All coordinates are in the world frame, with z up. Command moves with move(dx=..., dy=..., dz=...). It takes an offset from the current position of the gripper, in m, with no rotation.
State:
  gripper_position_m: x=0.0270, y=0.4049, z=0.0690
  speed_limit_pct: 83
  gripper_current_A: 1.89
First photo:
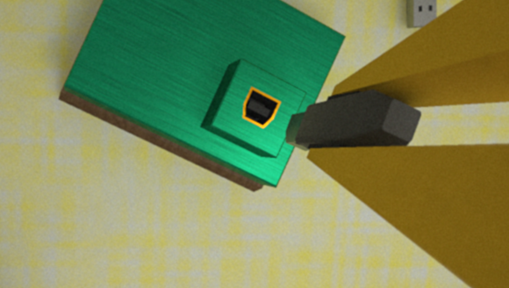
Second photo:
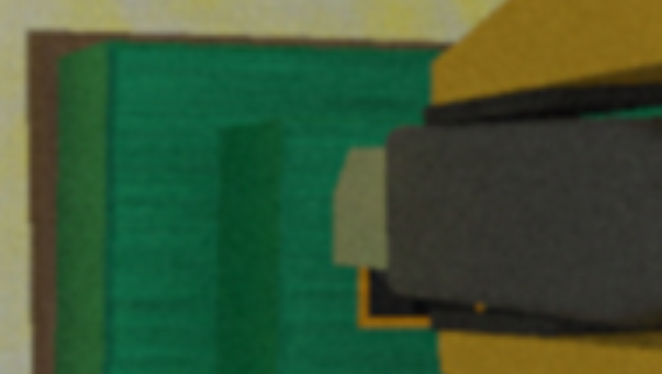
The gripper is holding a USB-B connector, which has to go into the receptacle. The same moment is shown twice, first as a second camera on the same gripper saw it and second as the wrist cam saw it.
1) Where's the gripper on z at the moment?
0.0690
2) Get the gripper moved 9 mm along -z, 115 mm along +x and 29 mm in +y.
move(dx=0.1150, dy=0.0290, dz=-0.0090)
